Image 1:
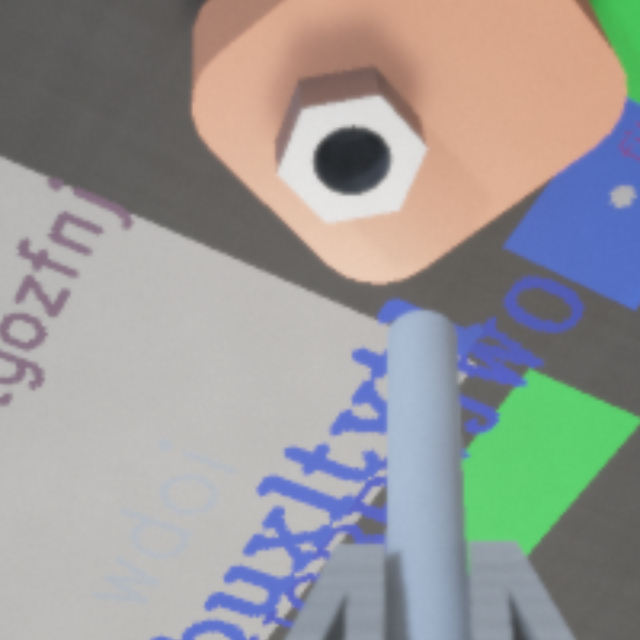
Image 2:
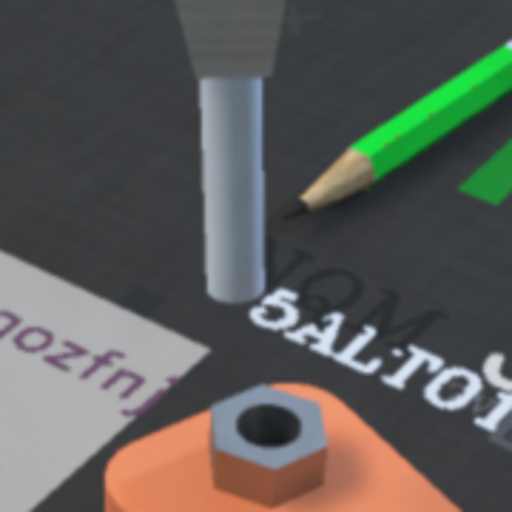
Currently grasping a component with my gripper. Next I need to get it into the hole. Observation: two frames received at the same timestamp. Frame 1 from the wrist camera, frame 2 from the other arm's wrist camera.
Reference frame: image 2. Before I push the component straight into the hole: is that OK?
Not yet. Tilt the component's back end 4° to the right and 6° nearer to the camera, pivoting on its tip. Move the component 6 mm to the right and 5 mm further from the camera. Then slide it straight in.
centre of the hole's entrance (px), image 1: [352, 161]
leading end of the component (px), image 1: [422, 337]
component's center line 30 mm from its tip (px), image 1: [426, 547]
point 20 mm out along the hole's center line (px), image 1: [366, 252]
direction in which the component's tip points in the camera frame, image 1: [-0.01, -0.68, 0.73]
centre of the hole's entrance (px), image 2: [268, 425]
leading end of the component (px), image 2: [235, 287]
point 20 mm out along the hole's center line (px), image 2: [277, 315]
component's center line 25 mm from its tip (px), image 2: [231, 115]
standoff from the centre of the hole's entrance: 28 mm
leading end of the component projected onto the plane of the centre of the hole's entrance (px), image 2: [226, 447]
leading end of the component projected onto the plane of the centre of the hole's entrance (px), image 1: [395, 200]
